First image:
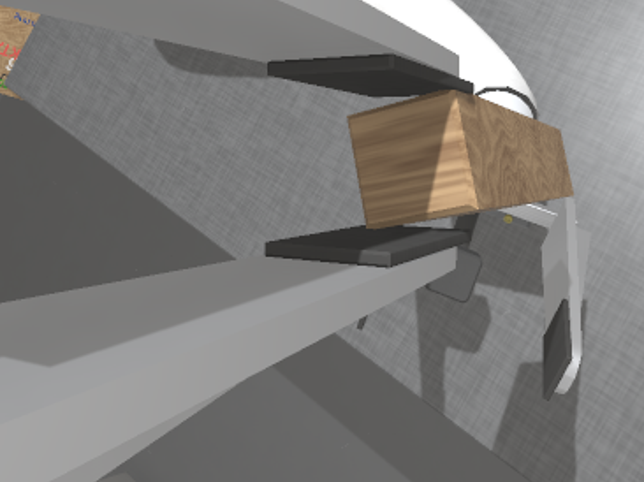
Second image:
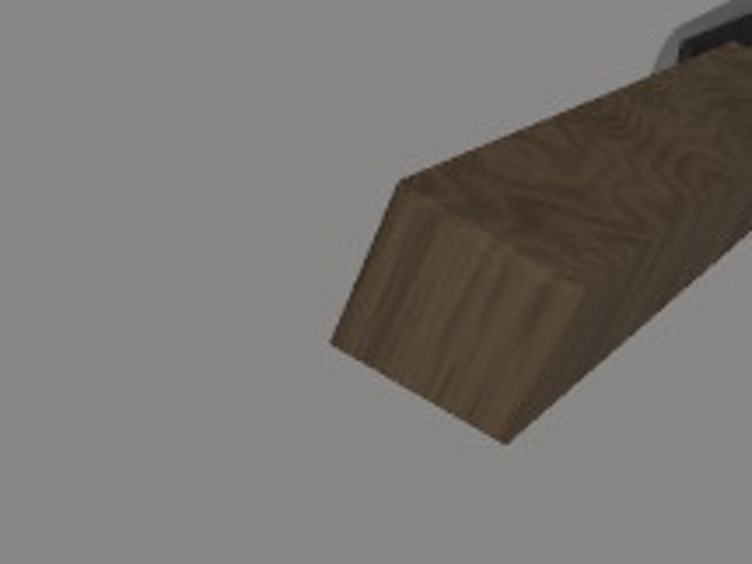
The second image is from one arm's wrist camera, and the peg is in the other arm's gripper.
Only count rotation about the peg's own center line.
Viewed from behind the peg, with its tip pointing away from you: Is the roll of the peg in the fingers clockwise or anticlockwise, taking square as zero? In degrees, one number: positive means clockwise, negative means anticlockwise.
-13
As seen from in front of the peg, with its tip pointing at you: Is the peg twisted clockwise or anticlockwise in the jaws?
clockwise
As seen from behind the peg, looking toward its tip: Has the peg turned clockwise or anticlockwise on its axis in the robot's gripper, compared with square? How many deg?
13 degrees anticlockwise
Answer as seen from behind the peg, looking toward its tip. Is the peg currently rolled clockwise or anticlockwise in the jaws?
anticlockwise
